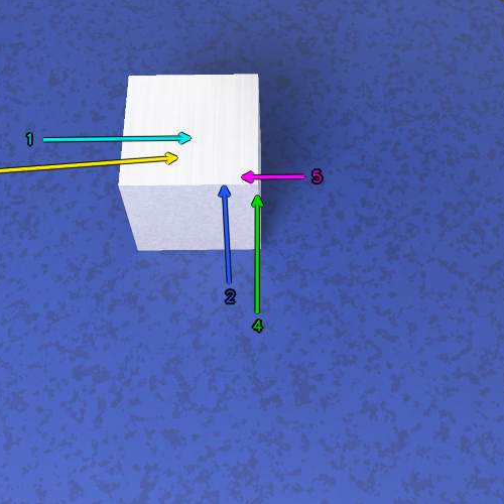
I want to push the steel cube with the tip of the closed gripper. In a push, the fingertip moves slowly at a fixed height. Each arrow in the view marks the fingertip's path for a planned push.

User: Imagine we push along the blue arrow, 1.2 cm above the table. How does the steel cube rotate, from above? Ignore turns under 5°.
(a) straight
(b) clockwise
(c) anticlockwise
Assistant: c
